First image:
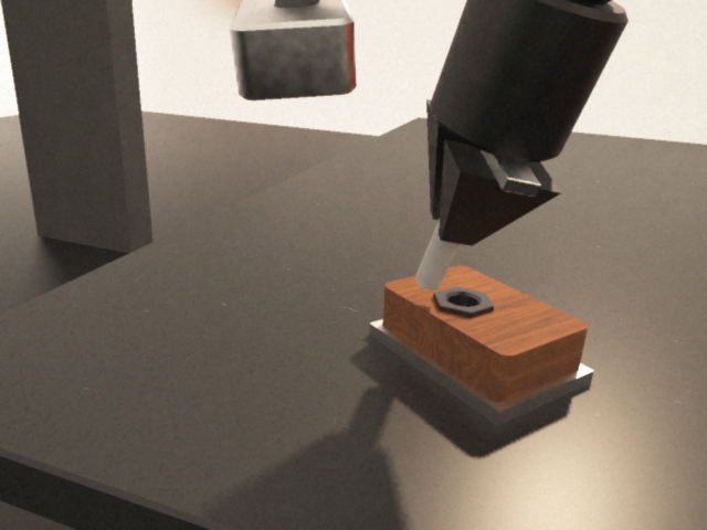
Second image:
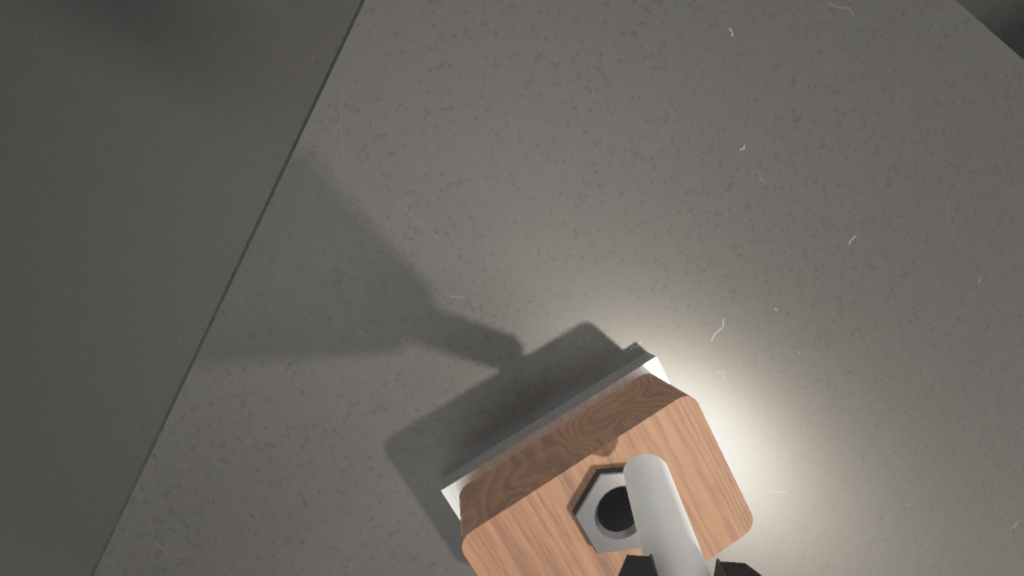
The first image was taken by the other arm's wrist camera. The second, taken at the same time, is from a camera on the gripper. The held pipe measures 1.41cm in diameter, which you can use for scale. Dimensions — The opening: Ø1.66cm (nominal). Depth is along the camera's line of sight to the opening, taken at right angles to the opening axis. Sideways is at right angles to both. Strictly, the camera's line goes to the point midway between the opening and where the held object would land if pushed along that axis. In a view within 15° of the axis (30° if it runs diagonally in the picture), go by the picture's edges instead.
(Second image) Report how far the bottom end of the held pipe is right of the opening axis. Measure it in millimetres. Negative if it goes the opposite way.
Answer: 14.4
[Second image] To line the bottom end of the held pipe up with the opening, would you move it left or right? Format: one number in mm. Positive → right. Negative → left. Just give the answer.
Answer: -14.4
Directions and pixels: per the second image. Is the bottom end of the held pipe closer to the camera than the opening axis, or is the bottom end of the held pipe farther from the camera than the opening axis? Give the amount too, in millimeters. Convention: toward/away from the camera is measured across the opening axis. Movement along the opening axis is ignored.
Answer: Closer, 13.5 mm
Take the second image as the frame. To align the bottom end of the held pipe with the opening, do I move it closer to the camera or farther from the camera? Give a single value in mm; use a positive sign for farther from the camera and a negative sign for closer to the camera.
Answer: 13.5
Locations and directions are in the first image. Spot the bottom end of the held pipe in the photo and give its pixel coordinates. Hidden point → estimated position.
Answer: [427, 281]
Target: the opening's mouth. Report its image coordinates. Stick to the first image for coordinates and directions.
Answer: [463, 298]
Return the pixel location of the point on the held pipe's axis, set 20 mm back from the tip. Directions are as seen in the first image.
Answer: [440, 251]
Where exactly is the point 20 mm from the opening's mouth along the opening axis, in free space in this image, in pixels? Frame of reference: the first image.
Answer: [467, 264]
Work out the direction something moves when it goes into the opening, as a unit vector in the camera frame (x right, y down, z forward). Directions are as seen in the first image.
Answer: [-0.04, 0.93, 0.37]
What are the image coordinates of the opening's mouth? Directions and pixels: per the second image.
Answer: [621, 512]
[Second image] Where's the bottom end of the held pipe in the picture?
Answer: [645, 472]
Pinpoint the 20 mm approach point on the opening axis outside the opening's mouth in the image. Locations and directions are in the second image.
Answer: [652, 558]
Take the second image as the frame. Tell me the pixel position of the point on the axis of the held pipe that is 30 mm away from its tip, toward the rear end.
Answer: [674, 564]
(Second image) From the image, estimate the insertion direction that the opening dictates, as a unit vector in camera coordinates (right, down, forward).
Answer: [-0.17, -0.10, 0.98]
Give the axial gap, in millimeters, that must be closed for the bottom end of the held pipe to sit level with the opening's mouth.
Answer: 8.6 mm
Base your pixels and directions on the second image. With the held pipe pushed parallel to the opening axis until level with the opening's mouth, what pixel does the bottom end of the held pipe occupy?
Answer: [632, 458]
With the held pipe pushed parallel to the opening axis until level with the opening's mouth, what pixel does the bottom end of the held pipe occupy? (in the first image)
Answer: [426, 296]
